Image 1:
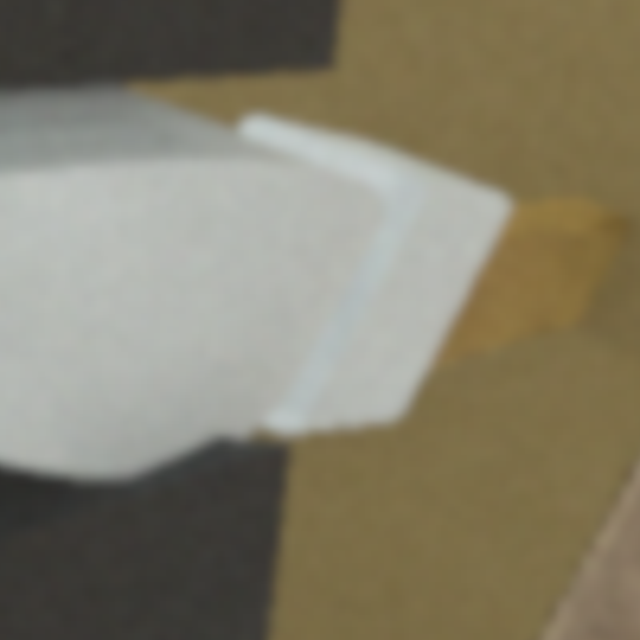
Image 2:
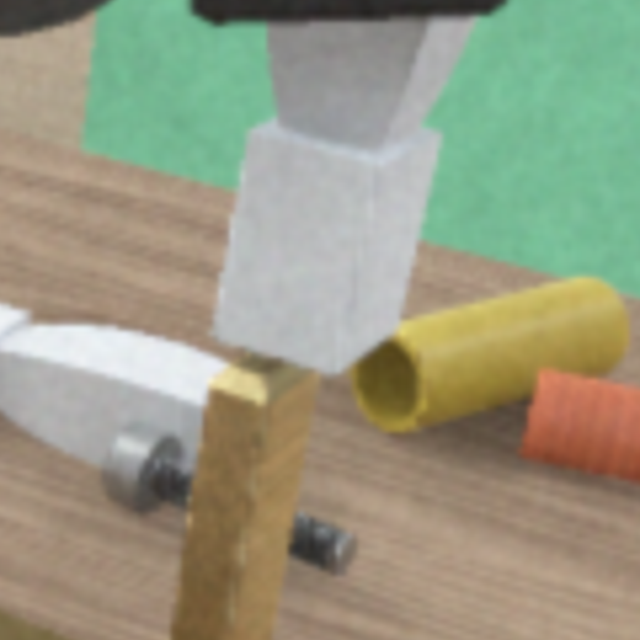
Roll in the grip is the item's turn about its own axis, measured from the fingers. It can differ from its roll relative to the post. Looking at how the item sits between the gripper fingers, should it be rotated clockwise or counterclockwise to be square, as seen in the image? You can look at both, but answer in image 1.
Counterclockwise
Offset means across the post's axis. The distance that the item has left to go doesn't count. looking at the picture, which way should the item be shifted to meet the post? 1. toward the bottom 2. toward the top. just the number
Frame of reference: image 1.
1
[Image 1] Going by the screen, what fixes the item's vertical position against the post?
Bring it lower
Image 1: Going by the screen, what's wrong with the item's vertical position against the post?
It's high
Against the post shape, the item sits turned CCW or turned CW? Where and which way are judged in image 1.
CCW
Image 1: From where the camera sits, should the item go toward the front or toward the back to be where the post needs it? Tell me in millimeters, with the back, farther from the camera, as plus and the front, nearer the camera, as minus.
+3.1 mm
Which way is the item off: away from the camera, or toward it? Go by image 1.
toward
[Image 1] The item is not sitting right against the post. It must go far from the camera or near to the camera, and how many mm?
Far from the camera, by 3.1 mm.
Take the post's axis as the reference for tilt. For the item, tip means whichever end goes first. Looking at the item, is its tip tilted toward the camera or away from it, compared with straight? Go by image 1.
away
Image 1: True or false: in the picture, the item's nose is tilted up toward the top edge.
False
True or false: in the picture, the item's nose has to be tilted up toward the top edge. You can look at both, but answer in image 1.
True
